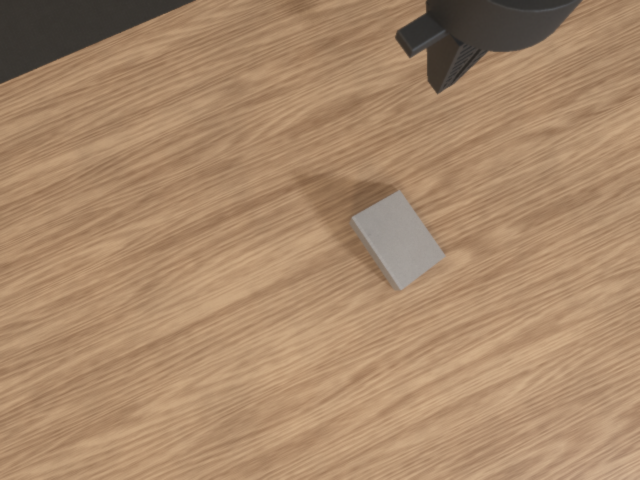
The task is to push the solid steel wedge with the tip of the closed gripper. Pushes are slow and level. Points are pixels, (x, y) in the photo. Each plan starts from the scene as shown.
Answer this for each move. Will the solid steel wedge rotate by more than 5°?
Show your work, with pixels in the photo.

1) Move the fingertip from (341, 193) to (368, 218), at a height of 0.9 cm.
Center of mass: (392, 242)
The line of the push goes through the center of mass.
That leaves almost no lever to turn it.
Answer: No

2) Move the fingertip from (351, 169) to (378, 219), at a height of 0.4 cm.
Center of mass: (392, 242)
The line of the push goes through the center of mass.
That leaves almost no lever to turn it.
Answer: No

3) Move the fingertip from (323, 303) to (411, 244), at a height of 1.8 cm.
Center of mass: (392, 242)
Looking along the push, its line passes 0.8 cm right of the center of mass.
Pushing on the right turns it counterclockwise.
Answer: Yes

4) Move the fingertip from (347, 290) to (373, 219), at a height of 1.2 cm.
Center of mass: (392, 242)
Looking along the push, its line passes 1.7 cm left of the center of mass.
Pushing on the left turns it clockwise.
Answer: Yes

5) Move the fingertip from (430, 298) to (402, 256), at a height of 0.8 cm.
Center of mass: (392, 242)
The line of the push goes through the center of mass.
That leaves almost no lever to turn it.
Answer: No

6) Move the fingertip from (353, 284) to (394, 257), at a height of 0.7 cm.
Center of mass: (392, 242)
Looking along the push, its line passes 0.9 cm right of the center of mass.
Pushing on the right turns it counterclockwise.
Answer: Yes

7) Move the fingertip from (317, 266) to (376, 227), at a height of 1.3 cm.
Center of mass: (392, 242)
Looking along the push, its line passes 1.4 cm left of the center of mass.
Pushing on the left turns it clockwise.
Answer: Yes

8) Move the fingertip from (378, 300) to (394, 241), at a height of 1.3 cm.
Center of mass: (392, 242)
Looking along the push, its line passes 0.1 cm right of the center of mass.
The fingertip meets that side 40° from head-on, so it slides along it, and the force ends up right of the center of mass.
That turns it counterclockwise.
Answer: Yes
